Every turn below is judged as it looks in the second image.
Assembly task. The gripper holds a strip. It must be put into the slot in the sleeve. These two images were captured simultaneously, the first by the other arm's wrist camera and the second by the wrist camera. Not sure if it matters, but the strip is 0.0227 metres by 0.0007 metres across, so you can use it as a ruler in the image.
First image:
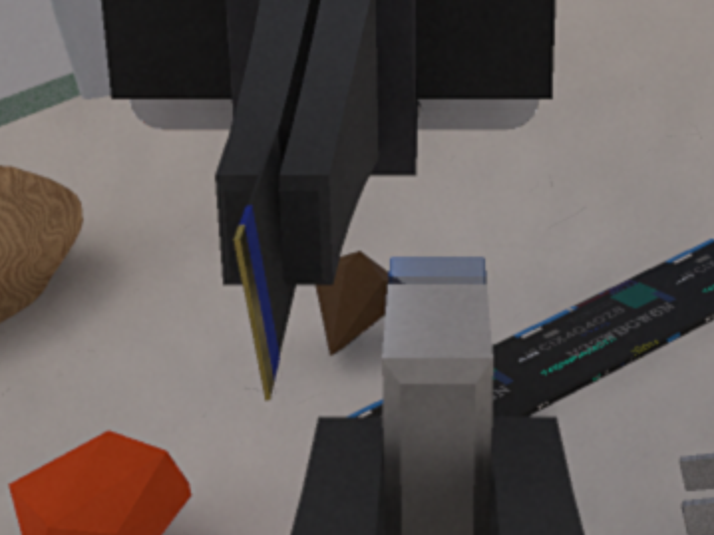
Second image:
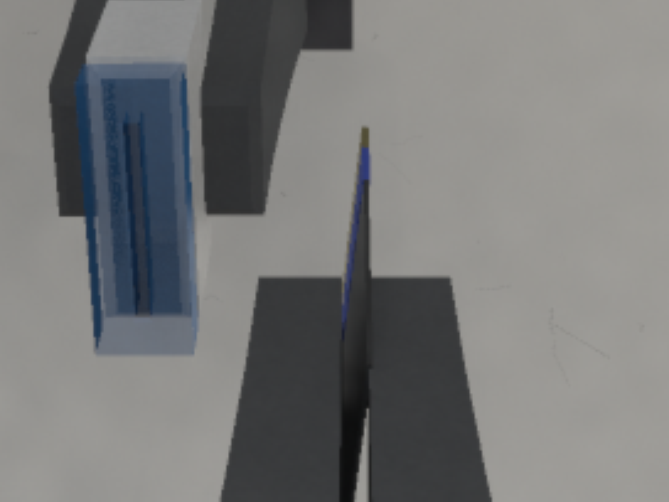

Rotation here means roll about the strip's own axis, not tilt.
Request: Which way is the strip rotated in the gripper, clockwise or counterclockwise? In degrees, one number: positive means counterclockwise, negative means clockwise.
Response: -6

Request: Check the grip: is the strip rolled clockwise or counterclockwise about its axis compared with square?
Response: clockwise

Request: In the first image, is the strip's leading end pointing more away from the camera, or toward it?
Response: toward
